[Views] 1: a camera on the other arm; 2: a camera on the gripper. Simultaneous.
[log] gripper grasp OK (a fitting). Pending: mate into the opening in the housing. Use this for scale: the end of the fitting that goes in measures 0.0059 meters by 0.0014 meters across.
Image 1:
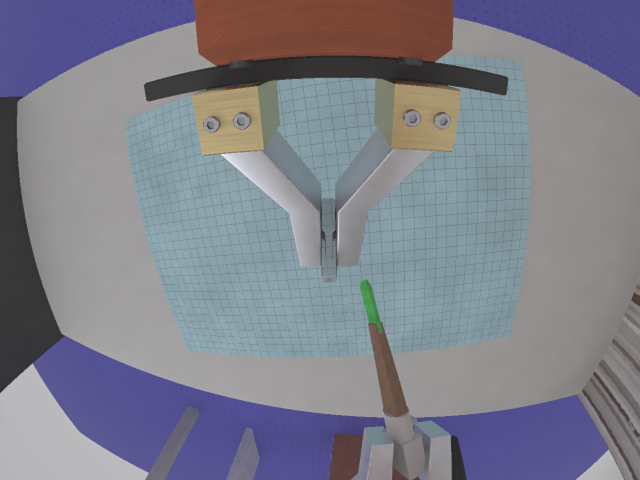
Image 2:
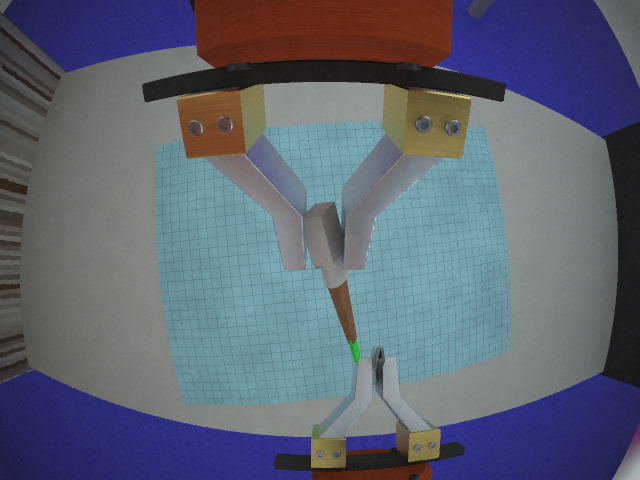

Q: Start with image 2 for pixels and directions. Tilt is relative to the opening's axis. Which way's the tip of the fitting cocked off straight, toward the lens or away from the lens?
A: Toward
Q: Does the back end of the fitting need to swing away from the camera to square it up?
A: No
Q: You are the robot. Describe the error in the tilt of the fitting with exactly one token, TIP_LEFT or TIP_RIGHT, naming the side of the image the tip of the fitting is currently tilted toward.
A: TIP_RIGHT
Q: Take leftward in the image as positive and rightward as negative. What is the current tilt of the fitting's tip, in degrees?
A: -17°
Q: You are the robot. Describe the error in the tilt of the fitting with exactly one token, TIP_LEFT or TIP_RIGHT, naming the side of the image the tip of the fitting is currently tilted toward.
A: TIP_RIGHT
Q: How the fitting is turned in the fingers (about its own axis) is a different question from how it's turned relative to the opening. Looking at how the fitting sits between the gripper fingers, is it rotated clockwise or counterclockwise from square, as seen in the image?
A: Clockwise
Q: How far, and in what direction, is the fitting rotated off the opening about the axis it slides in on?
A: 18 degrees clockwise
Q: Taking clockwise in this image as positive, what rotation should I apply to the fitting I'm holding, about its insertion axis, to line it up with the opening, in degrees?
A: -18°
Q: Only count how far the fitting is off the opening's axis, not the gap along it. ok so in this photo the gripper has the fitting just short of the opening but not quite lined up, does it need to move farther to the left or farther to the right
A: farther to the right
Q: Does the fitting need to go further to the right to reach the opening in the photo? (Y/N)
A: Y
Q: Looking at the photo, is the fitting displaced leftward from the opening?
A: Yes
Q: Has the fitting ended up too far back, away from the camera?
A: No
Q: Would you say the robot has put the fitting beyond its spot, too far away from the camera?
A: No
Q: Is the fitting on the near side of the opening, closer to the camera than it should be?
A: Yes
